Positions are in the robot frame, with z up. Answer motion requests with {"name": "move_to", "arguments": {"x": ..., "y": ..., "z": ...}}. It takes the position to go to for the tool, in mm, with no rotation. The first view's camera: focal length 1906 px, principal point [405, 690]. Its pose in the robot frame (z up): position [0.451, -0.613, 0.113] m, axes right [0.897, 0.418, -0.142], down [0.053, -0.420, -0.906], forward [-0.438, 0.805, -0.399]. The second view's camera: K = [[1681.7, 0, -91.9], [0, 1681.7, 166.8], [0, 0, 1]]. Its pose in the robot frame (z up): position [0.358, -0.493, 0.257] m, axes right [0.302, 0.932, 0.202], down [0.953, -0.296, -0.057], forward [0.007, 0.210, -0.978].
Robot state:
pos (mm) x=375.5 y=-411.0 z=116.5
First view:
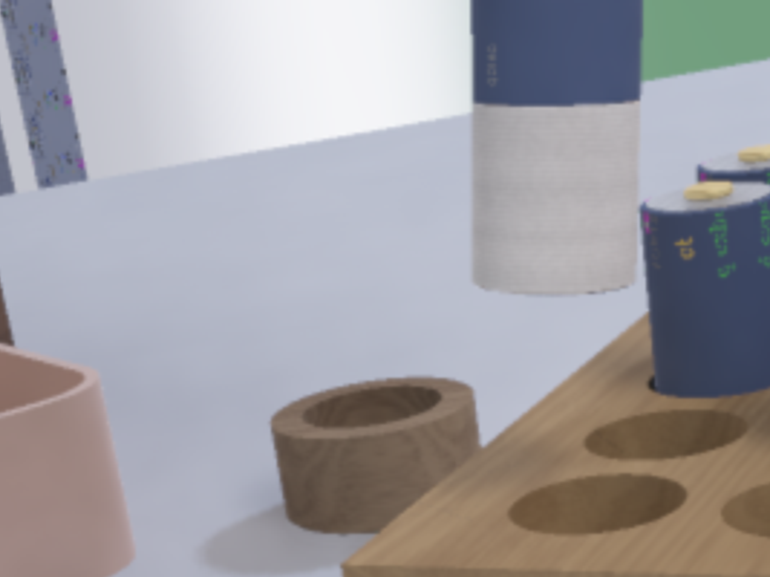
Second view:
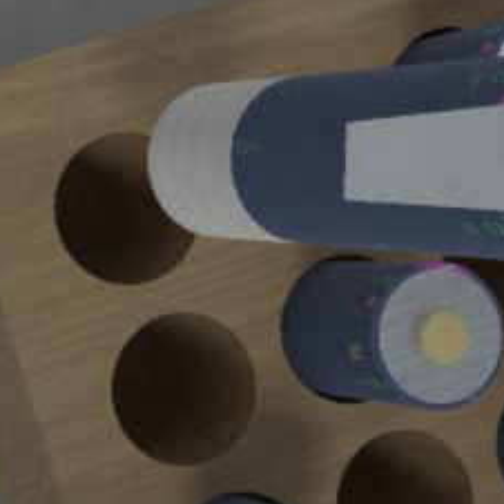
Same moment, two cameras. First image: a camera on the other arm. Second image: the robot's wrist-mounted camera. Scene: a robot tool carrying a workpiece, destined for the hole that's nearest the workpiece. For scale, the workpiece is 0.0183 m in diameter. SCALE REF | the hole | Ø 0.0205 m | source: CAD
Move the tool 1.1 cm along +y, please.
{"name": "move_to", "arguments": {"x": 375.5, "y": -400.0, "z": 116.5}}
